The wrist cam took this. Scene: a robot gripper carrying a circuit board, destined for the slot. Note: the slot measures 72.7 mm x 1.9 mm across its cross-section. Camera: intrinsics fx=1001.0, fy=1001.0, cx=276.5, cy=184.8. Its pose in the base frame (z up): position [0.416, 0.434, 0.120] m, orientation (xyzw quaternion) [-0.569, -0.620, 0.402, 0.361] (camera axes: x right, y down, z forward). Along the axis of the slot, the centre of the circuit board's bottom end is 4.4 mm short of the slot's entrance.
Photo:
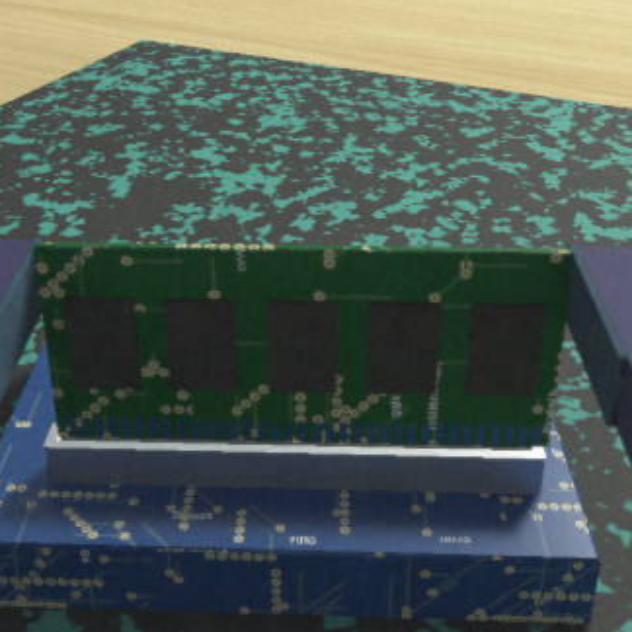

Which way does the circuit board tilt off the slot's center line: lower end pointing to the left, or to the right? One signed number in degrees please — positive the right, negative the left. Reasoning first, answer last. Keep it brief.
Lower end at (301, 439)
30 mm back along its center line: (300, 263)
If it were straight, that would be at (301, 262)
The difference has a component of 0.2 px to the left
At about 7.37 px/mm, that's 0.2 / 7.37 = 0.0 mm
Its rear end leans asin(0.0 / 30) = 0° that way
So: 0
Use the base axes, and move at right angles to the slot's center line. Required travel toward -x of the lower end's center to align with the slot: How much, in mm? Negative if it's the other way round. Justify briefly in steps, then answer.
Move to the right ≈ -1.3 mm, along [-0.08, 1.00, 0.00]
Move away from the viewer ≈ 5.4 mm, along [-1.00, -0.08, 0.00]
x: -1.3 × -0.08 + 5.4 × -1.0 = -5.3 mm
So: 5.3
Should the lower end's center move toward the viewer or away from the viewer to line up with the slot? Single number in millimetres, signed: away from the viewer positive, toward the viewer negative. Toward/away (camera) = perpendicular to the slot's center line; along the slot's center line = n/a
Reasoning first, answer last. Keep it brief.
Lower end at (301, 439), slot at (292, 440)
Gap along the axis ≈ 4.4 mm
Pushed straight in, it lands at (301, 463)
Its miss has a component of 23.1 px toward the viewer
Scale that way ≈ 4.31 px/mm
Offset = 23.1 / 4.31 = 5.4 mm
So: 5.4
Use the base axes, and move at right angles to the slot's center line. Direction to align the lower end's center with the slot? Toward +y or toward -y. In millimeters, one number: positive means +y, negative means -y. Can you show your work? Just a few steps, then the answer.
Move to the right ≈ -1.3 mm, along [-0.08, 1.00, 0.00]
Move away from the viewer ≈ 5.4 mm, along [-1.00, -0.08, 0.00]
y: -1.3 × 1.0 + 5.4 × -0.08 = -1.7 mm
So: -1.7
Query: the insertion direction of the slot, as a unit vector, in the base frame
[0.00, 0.00, -1.00]
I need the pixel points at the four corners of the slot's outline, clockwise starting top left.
(69, 431), (520, 441), (522, 449), (66, 439)
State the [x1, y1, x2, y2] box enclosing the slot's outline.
[66, 431, 522, 449]
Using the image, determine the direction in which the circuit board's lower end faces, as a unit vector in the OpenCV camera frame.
[0.01, 0.91, 0.42]
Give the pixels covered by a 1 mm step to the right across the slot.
6.5
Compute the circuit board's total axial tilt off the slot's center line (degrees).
1 degree
